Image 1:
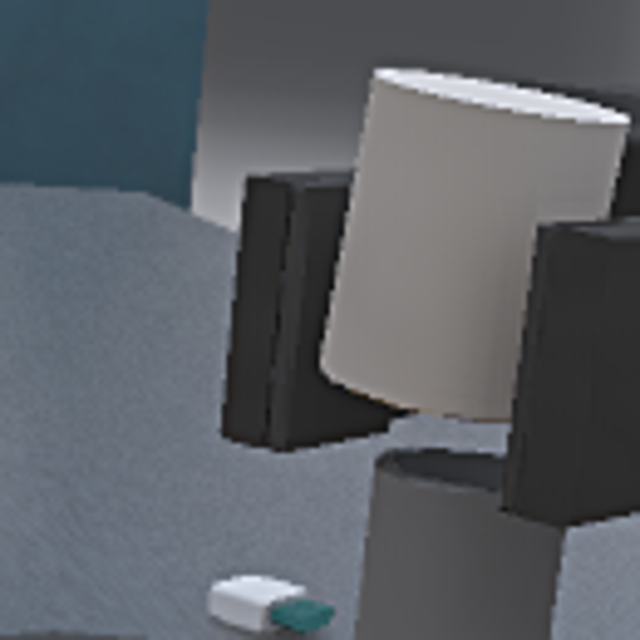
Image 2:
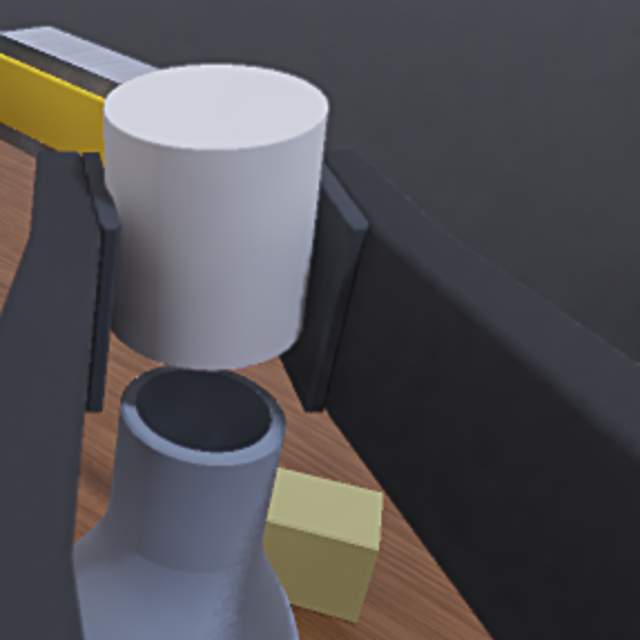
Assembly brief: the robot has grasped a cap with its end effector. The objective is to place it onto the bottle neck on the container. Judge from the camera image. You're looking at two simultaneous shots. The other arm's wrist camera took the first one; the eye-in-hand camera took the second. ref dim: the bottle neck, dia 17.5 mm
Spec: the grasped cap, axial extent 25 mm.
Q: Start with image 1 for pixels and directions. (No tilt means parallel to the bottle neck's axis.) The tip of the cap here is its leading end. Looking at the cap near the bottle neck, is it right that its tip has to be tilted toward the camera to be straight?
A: Yes
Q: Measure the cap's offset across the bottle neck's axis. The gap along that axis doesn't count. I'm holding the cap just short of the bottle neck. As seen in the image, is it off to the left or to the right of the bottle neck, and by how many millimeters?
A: To the left, 4 mm
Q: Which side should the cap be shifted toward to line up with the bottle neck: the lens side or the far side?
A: the far side
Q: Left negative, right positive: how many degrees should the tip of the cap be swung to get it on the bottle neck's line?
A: 4°
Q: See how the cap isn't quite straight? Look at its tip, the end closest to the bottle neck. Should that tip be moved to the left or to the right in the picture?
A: Right
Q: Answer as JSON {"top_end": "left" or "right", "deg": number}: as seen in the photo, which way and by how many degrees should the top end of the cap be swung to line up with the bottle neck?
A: {"top_end": "left", "deg": 4}
